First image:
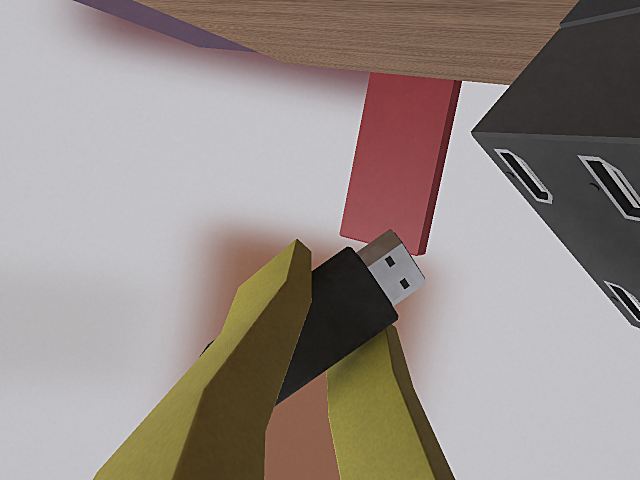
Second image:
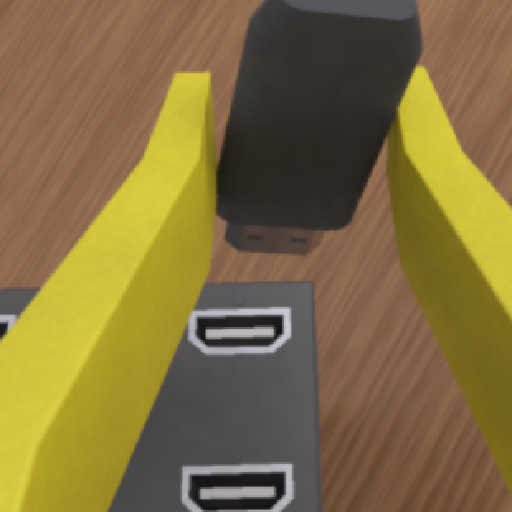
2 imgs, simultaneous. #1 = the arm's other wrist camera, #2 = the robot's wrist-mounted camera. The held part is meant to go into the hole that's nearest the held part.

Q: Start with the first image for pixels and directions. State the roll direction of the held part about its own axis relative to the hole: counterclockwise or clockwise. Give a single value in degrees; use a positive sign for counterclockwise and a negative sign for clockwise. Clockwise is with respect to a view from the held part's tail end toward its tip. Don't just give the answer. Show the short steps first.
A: Across its tip, its midline runs from (394, 231) to (426, 281)
Matched to the hole, that would run from (394, 231) to (426, 281)
So it's rolled about 0°
Answer: 0
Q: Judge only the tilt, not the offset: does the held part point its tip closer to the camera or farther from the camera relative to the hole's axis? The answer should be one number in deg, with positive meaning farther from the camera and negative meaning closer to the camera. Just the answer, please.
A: -1
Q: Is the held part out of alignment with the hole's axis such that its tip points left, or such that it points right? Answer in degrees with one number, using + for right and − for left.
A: +14
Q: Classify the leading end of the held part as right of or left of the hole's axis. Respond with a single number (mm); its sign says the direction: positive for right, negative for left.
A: -7.6
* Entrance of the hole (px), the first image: (526, 176)
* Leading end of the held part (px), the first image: (410, 257)
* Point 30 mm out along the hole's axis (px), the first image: (435, 285)
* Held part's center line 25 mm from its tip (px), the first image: (312, 326)
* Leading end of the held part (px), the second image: (271, 240)
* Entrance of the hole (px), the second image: (239, 331)
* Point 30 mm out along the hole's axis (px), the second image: (225, 265)
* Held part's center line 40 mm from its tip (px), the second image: (328, 59)
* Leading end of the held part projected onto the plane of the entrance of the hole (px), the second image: (278, 305)
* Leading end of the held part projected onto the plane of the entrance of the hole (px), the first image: (497, 154)
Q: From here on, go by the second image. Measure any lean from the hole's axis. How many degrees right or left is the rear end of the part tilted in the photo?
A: 13° right.
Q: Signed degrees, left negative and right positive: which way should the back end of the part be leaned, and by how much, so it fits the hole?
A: -13°
